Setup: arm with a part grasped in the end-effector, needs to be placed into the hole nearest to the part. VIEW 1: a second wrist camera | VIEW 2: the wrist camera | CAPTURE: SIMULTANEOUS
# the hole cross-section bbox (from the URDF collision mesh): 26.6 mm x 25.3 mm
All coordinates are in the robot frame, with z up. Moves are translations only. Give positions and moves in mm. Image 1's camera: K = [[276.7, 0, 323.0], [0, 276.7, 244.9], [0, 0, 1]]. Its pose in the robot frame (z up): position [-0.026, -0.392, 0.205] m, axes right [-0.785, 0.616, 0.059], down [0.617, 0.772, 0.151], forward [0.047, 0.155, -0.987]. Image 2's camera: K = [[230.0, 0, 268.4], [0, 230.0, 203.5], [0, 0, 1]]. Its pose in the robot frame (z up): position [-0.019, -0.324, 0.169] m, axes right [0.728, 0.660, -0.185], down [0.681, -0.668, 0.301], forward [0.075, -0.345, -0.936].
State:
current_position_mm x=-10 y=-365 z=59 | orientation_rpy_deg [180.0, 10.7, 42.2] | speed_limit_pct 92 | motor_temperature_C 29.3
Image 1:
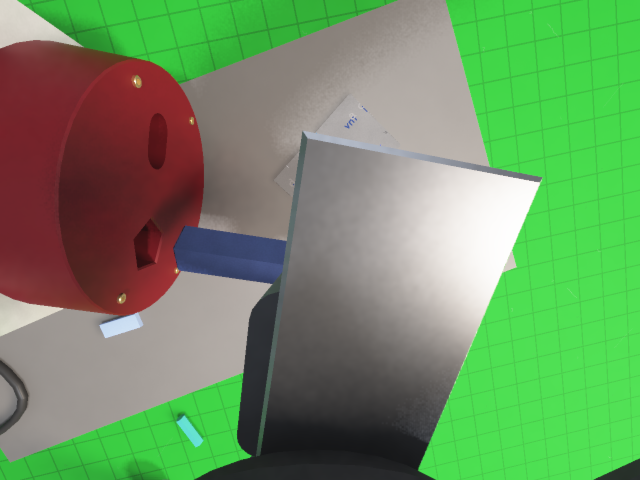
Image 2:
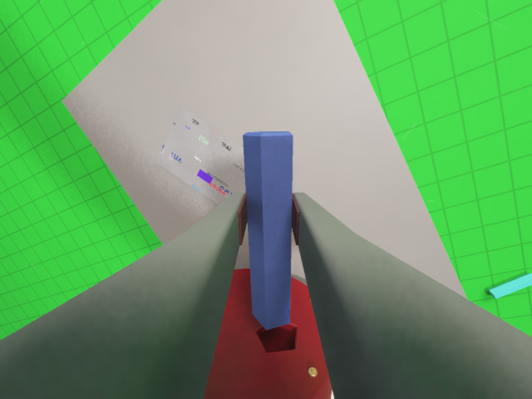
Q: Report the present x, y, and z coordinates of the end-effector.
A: x=-10 y=-365 z=59

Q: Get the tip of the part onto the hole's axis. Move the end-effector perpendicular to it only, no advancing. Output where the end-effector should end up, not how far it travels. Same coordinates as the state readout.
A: x=-8 y=-363 z=54
